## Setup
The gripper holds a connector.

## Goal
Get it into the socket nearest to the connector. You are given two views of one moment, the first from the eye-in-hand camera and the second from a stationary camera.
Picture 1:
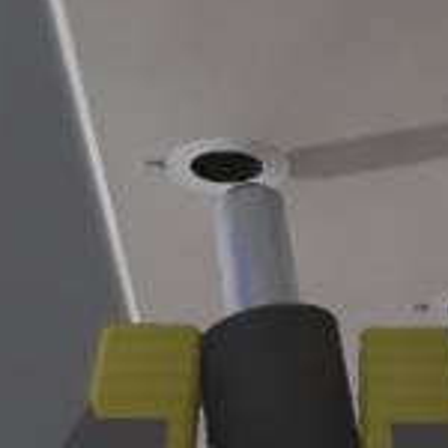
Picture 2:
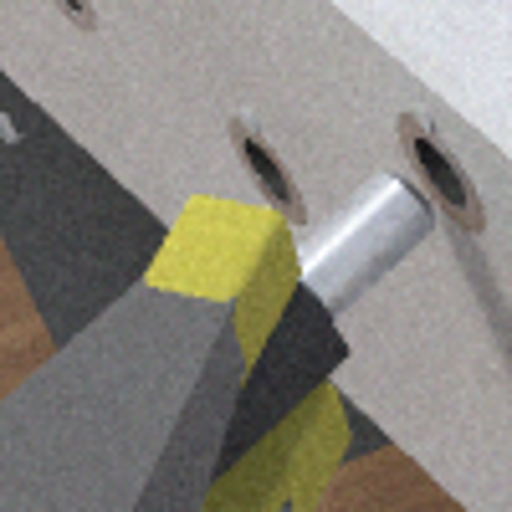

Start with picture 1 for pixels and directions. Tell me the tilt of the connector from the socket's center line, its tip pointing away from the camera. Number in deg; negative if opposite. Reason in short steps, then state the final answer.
If it were straight, the connector would be seen about 65° from end-on
It's seen about 61° from end-on
Its tail end leans 65 - 61 = 4° towards the camera, so its tip points away from the camera
=> 4
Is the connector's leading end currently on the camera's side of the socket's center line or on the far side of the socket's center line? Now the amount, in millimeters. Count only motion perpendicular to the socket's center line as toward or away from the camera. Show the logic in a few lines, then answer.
Picture 1: tip at [247, 195], socket at [226, 166]
Picture 2: tip at [414, 192], socket at [441, 173]
Let g be the gap along the axis, d the offset away from picture 1's camera, and s the offset to the right in picture 1
s ≈ 1.7 mm
In picture 1 it looks 2.1 mm out along the axis: 0.9 g + 0.44 d = 2.1
In picture 2 it looks 0.1 mm across the axis (down is positive): -0.8 d + 0.61 s = 0.1
Solving: g = 1.8 mm, d = 1.2 mm
=> far side, 1.2 mm
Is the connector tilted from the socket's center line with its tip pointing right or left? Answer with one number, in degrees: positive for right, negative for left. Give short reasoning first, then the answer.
Tip at [247, 195]
10 mm back along its center line: [266, 323]
If it were straight, that would be at [242, 329]
The difference has a component of 23.1 px right
At about 13.87 px/mm, that's 23.1 / 13.87 = 1.7 mm
Its tail end leans asin(1.7 / 10) = 10° that way, so its tip points left
=> -10
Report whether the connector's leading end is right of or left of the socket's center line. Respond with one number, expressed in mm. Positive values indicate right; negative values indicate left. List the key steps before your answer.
Tip at [247, 195], socket at [226, 166]
Gap along the axis ≈ 1.7 mm
Pushed straight in, it lands at [248, 174]
Its miss has a component of 21.8 px right
Scale that way ≈ 12.8 px/mm
Offset = 21.8 / 12.8 = 1.7 mm
=> 1.7
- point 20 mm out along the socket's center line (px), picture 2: [197, 332]
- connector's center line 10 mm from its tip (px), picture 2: [307, 291]
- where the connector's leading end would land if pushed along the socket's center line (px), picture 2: [434, 179]
